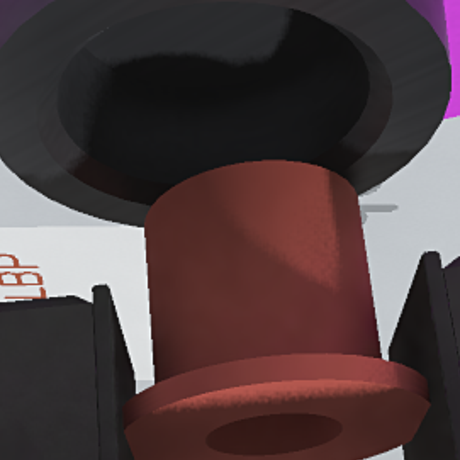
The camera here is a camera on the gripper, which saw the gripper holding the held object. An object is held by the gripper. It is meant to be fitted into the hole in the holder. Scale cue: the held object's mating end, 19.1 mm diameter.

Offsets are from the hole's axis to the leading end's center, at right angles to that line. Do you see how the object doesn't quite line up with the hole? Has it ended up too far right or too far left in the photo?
It's ended up too far right.
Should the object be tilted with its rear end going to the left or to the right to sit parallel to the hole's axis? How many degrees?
Left, 3°
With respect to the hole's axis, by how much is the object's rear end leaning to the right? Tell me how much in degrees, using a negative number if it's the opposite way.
3
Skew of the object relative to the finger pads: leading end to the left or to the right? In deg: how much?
0°
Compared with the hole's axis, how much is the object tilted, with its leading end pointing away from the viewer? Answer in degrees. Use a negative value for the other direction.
1
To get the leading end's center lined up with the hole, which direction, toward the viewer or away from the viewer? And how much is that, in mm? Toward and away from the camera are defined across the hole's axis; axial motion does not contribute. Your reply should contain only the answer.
Toward, 13.2 mm
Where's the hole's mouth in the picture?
(211, 123)
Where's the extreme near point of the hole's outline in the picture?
(204, 19)
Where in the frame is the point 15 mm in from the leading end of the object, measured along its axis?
(267, 377)
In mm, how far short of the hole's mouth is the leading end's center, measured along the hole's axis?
1.6 mm
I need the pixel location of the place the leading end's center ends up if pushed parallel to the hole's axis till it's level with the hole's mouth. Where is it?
(249, 204)
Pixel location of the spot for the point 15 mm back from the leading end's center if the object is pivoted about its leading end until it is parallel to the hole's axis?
(256, 379)
